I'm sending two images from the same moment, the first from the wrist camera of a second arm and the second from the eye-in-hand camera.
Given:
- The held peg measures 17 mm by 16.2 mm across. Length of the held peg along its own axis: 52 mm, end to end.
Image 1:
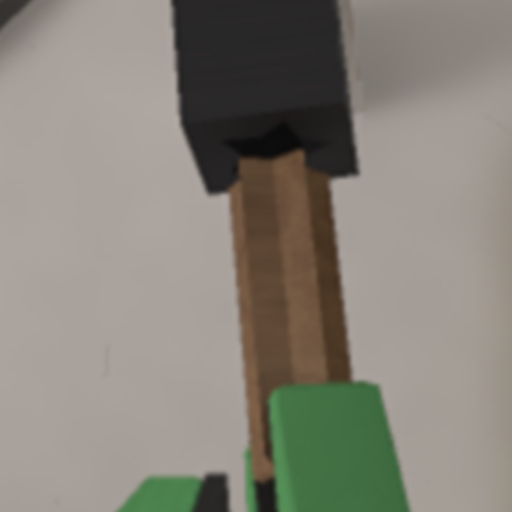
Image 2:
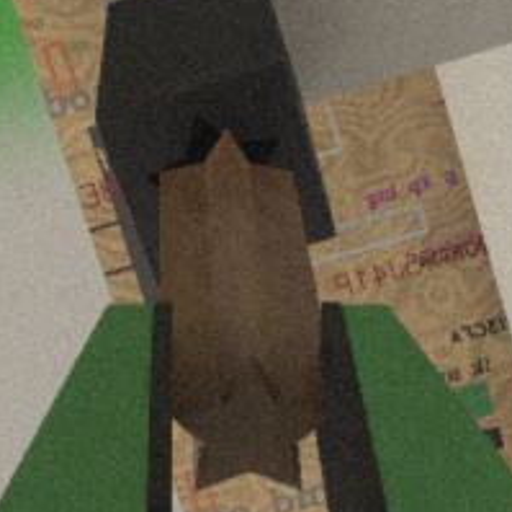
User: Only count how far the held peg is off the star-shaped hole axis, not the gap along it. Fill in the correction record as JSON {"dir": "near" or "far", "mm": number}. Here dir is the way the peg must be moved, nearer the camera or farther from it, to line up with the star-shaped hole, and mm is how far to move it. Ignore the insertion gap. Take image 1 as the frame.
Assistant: {"dir": "near", "mm": 0.8}

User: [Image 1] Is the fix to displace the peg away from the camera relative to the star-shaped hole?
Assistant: No

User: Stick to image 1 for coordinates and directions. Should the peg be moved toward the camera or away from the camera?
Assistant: toward the camera

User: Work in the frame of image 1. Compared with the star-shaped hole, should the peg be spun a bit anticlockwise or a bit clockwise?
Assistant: anticlockwise

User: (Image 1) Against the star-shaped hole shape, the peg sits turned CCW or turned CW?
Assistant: CW

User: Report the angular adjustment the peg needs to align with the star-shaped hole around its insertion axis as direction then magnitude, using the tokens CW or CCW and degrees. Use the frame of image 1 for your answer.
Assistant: CCW 18
